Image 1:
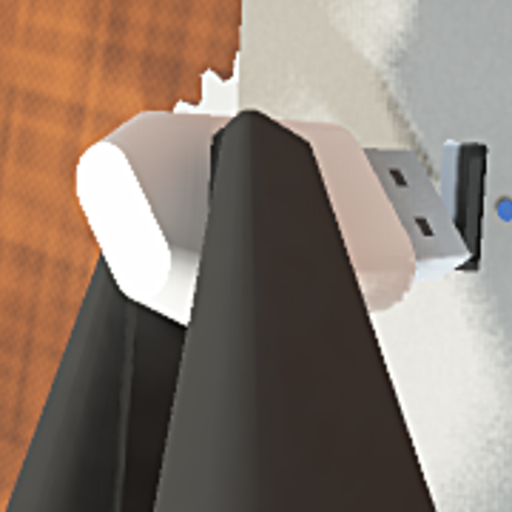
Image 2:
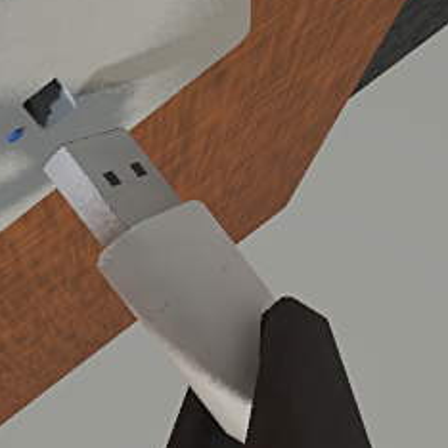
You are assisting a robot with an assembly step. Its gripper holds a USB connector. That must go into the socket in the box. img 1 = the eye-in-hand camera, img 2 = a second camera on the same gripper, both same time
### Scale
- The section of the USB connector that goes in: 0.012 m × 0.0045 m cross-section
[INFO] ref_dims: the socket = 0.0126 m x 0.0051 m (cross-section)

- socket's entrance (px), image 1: (460, 206)
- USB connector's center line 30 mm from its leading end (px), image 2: (244, 352)
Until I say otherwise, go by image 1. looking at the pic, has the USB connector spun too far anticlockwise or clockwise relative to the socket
anticlockwise
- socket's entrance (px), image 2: (50, 105)
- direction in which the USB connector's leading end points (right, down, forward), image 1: [0.61, -0.04, 0.79]
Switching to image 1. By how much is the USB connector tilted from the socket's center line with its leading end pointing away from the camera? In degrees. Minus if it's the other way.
1
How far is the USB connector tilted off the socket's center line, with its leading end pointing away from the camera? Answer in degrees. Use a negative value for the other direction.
1
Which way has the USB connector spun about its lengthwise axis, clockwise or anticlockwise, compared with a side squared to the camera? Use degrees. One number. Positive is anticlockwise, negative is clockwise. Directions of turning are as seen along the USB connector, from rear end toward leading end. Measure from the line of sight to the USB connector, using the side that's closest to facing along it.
31
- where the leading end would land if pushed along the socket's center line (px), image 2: (49, 104)
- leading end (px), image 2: (83, 146)
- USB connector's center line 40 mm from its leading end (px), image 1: (140, 220)
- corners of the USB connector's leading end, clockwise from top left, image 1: (381, 174), (415, 148), (473, 256), (438, 280)
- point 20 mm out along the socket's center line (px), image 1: (340, 209)
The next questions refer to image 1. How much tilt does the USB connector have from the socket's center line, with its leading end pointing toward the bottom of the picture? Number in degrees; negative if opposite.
0
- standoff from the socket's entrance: 6 mm
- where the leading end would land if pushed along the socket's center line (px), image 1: (460, 213)
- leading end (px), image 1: (426, 214)
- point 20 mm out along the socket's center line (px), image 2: (160, 241)
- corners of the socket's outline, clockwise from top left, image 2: (21, 104), (58, 75), (77, 106), (44, 132)
